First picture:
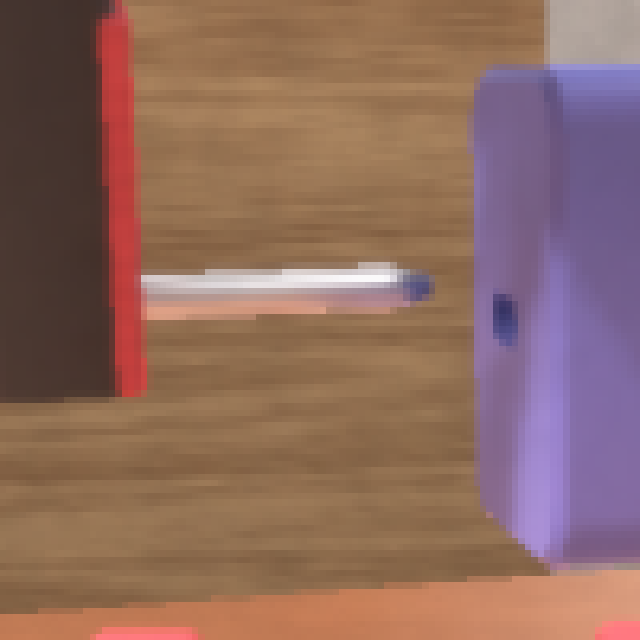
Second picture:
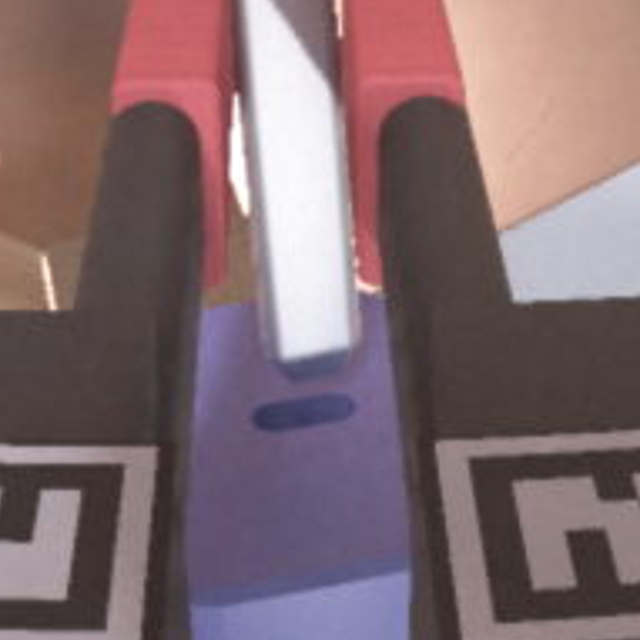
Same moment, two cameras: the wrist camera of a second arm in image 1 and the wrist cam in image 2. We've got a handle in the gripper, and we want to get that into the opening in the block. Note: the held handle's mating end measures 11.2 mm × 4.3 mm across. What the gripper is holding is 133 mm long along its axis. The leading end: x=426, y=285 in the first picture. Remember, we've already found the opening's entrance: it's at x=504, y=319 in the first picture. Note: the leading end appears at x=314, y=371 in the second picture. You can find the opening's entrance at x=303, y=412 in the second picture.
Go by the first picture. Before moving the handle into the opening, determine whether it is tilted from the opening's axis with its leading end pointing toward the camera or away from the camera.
away
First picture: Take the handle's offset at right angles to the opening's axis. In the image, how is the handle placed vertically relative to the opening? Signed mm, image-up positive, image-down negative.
+4.4 mm
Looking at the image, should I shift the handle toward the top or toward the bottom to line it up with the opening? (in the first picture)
Shift it toward the bottom of the image.
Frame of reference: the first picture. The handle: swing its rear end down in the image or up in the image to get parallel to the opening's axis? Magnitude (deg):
0°
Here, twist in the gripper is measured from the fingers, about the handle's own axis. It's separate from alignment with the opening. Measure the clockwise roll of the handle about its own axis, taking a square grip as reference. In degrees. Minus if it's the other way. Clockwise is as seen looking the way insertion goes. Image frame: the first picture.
-13
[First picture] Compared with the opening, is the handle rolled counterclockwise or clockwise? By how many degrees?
1° counterclockwise
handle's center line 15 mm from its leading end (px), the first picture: x=300, y=291
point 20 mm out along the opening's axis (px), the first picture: x=336, y=327
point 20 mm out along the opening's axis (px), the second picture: x=296, y=273
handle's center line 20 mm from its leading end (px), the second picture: x=301, y=224
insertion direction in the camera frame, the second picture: [0.04, 0.94, 0.35]
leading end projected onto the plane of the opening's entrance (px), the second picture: x=318, y=432
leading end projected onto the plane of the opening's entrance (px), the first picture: x=502, y=282
